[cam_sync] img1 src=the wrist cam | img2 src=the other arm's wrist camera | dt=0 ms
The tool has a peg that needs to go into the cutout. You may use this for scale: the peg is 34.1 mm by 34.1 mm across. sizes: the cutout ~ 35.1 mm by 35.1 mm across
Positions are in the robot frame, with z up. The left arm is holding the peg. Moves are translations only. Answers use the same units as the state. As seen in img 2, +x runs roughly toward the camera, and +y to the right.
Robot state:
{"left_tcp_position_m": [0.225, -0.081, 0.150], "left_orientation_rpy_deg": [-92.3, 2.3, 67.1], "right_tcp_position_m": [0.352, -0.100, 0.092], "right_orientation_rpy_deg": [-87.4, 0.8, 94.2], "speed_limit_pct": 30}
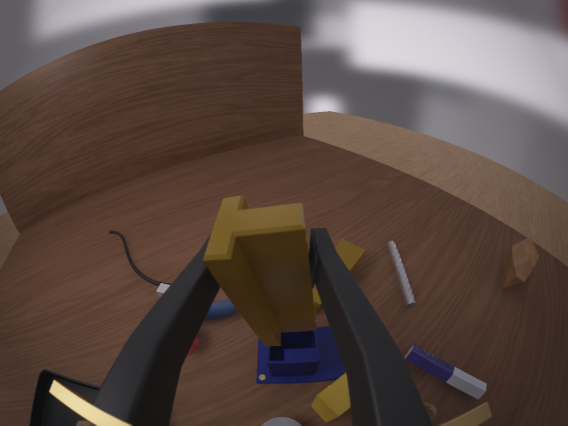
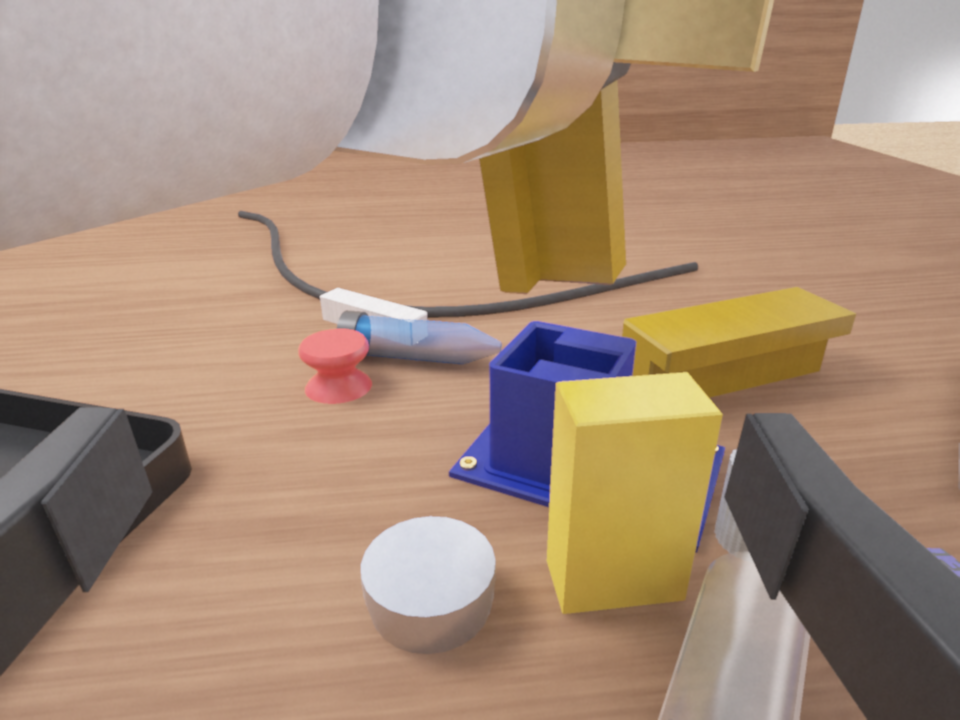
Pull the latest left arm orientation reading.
[-92.3, 2.3, 67.1]
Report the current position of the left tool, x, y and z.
[0.225, -0.081, 0.150]
